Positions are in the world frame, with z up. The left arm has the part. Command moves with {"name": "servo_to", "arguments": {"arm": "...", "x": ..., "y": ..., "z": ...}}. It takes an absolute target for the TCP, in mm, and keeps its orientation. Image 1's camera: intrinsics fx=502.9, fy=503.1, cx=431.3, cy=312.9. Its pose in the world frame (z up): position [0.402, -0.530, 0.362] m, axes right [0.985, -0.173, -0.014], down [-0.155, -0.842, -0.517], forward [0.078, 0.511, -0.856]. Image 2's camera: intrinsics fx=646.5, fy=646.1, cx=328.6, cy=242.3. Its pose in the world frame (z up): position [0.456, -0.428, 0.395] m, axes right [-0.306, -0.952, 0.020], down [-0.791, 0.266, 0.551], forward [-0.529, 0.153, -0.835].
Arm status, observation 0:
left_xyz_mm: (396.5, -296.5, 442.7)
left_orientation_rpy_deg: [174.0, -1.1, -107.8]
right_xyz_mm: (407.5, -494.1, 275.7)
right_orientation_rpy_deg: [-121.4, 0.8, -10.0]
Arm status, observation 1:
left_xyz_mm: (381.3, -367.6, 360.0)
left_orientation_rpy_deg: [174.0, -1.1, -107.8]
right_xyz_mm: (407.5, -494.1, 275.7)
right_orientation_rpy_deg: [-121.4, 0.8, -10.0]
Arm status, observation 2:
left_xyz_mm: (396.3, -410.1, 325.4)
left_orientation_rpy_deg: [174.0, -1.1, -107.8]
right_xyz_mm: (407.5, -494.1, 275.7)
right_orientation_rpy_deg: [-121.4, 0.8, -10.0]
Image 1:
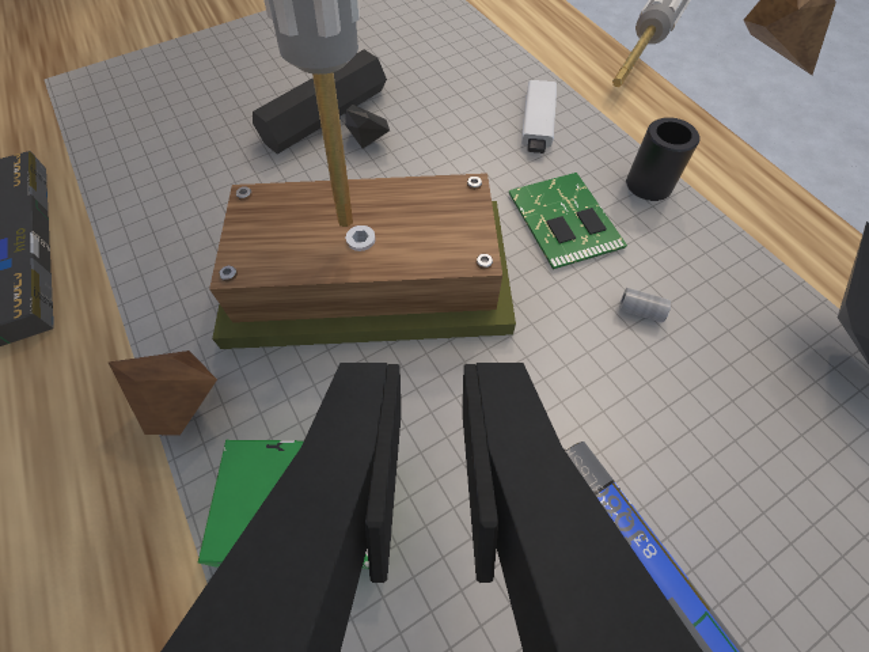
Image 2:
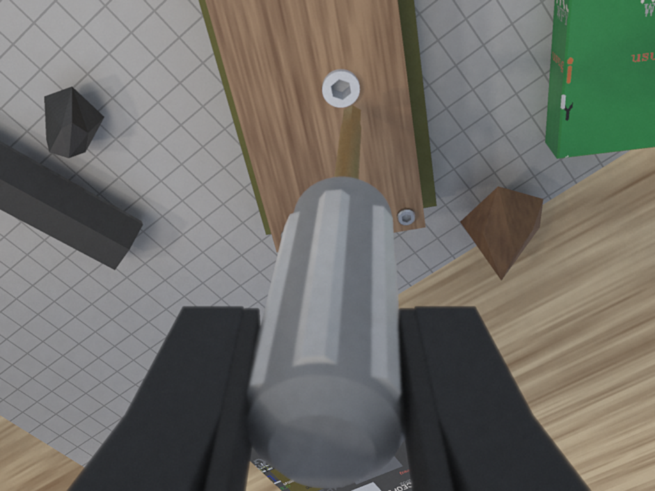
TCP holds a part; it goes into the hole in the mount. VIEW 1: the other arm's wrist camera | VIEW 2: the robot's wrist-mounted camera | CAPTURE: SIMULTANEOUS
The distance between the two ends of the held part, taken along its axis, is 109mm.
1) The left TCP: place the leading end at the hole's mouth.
{"name": "servo_to", "arguments": {"arm": "left", "x": 400.0, "y": -408.6, "z": 315.9}}
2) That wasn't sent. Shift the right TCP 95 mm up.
{"name": "servo_to", "arguments": {"arm": "right", "x": 407.5, "y": -494.1, "z": 370.7}}
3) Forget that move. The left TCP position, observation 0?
(396.5, -296.5, 442.7)
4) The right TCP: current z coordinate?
275.7 mm
